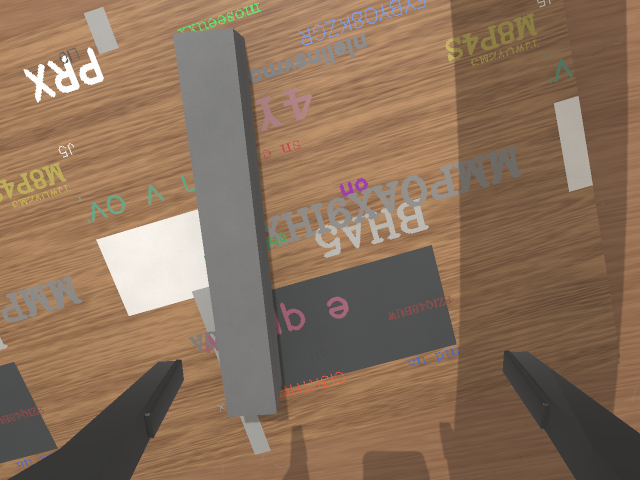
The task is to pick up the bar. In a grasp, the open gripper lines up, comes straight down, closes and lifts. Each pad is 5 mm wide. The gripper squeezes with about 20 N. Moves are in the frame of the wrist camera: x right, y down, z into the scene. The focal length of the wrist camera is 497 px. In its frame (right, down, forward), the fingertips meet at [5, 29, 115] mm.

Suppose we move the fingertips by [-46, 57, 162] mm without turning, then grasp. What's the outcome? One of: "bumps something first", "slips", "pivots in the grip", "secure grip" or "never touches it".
secure grip

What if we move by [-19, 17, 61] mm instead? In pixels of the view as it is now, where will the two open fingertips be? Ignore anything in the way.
[177, 373] and [384, 367]

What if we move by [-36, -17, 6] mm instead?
[44, 295] and [346, 286]

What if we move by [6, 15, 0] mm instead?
[209, 435] and [529, 427]

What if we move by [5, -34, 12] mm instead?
[215, 226] and [505, 217]

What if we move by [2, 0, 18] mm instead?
[210, 352] and [487, 344]
